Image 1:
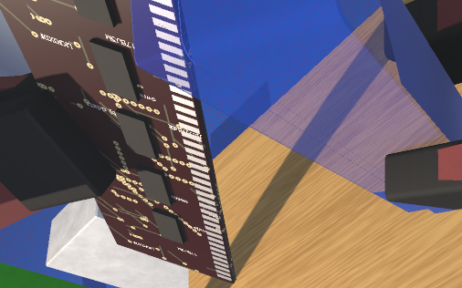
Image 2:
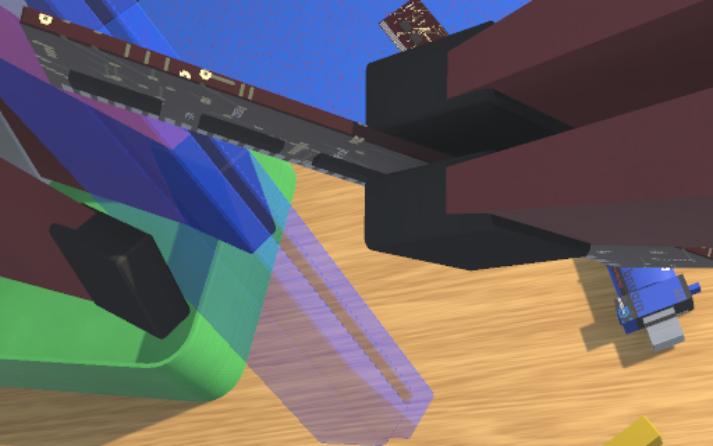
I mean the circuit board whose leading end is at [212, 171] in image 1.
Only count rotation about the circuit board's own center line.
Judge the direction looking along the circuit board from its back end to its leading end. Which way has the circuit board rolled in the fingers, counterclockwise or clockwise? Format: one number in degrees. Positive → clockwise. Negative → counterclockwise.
12

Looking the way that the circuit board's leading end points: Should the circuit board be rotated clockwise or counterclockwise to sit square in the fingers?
counterclockwise

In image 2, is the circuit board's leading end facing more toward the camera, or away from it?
away

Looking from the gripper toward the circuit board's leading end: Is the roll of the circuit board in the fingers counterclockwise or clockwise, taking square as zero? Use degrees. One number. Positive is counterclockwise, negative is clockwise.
-12
